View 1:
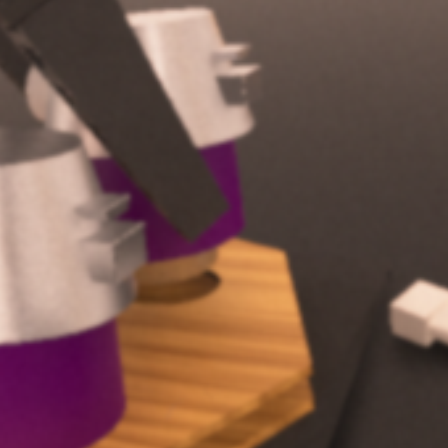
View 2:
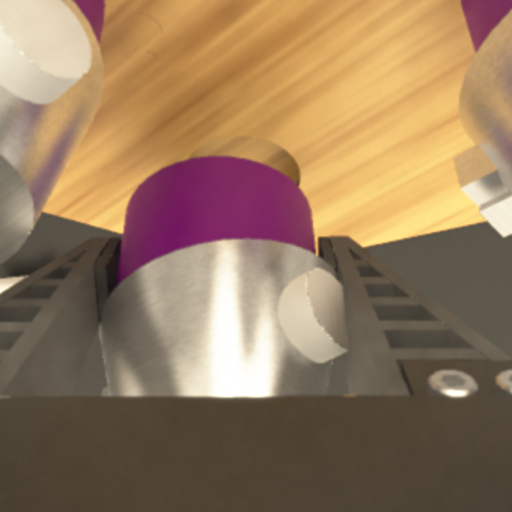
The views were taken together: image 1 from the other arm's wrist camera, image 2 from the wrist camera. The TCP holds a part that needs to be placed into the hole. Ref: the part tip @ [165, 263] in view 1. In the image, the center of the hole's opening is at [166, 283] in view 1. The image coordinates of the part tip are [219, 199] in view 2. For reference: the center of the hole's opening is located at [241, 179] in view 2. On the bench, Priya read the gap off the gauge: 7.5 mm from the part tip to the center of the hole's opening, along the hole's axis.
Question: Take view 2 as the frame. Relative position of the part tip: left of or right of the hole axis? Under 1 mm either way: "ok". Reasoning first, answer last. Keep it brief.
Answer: Tip at [219, 199], hole at [241, 179]
Gap along the axis ≈ 7.5 mm
Pushed straight in, it lands at [220, 175]
Its miss has a component of 21.1 px left
Scale that way ≈ 4.22 px/mm
Offset = 21.1 / 4.22 = 5.0 mm
So: left
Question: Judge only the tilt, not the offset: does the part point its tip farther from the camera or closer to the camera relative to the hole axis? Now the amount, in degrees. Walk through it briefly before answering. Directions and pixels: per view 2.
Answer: If it were straight, the part would be seen about 49° from end-on
It's seen about 45° from end-on
Its back end leans 49 - 45 = 4° closer to the camera, so its tip points farther from the camera
So: farther, 4°
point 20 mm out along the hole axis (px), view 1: [160, 210]
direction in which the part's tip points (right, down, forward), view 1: [0.09, 0.97, 0.21]
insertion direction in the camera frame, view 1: [0.03, 0.98, 0.19]
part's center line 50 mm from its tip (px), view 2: [217, 390]
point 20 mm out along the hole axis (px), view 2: [240, 246]
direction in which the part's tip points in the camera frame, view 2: [-0.02, -0.76, 0.65]
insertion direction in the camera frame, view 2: [0.00, -0.80, 0.60]
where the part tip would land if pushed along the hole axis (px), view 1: [168, 291]
